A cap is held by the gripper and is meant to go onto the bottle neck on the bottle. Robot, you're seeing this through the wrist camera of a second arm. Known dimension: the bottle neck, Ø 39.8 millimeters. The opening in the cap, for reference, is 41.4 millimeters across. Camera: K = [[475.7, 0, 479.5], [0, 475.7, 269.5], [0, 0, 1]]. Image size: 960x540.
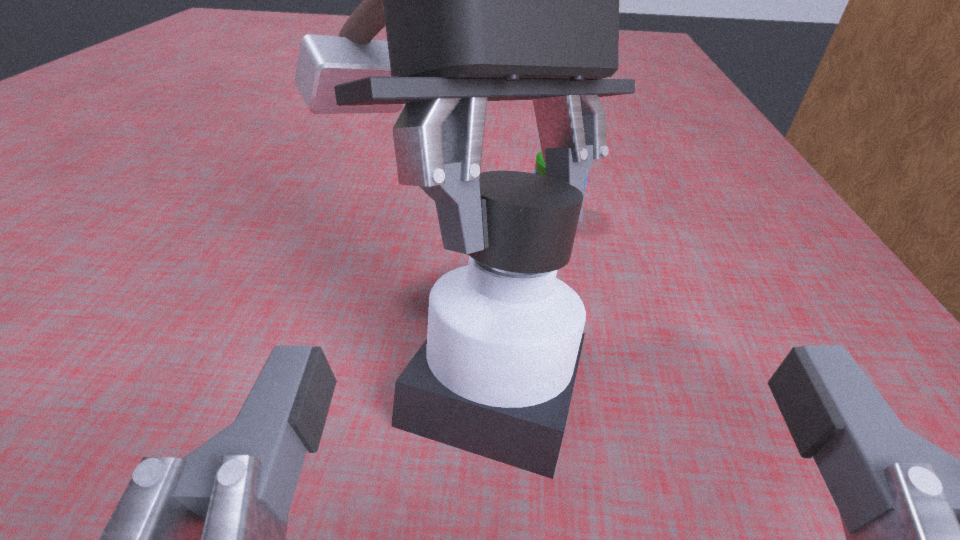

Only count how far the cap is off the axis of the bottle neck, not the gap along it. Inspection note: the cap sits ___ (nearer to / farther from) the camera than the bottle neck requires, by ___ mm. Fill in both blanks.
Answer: Nearer to, 10.8 mm
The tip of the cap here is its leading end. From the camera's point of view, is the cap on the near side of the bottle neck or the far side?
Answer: The near side.
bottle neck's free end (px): (513, 257)
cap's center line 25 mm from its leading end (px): (524, 190)
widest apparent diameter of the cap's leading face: 109 px
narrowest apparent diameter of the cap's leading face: 45 px
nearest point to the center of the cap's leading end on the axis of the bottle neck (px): (516, 237)
